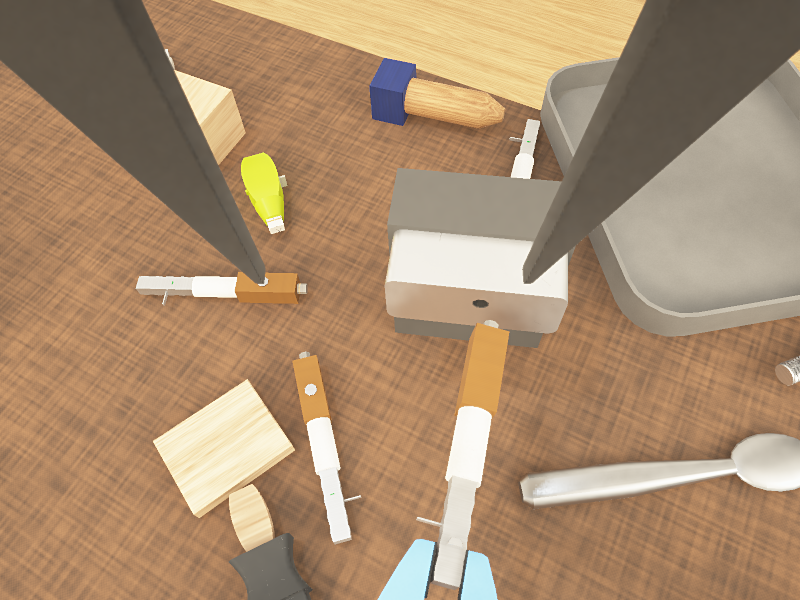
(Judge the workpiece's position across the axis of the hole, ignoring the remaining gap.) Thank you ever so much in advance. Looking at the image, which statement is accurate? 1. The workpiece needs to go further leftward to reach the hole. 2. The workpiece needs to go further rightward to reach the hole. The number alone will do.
1
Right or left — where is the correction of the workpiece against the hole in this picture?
Left
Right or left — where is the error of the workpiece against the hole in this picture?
Right
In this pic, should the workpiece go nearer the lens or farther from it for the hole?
Farther
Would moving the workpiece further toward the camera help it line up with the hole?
No
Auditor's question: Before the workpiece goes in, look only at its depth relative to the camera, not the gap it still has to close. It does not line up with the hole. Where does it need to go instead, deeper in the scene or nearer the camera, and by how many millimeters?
Deeper in the scene, 3.8 mm
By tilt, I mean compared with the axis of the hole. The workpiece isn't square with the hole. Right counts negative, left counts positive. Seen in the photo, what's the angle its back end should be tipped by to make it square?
-5.1°
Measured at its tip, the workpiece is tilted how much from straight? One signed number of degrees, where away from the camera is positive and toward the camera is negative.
+4.6°
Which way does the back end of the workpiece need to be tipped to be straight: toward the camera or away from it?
The back end needs to be tipped away from the camera.
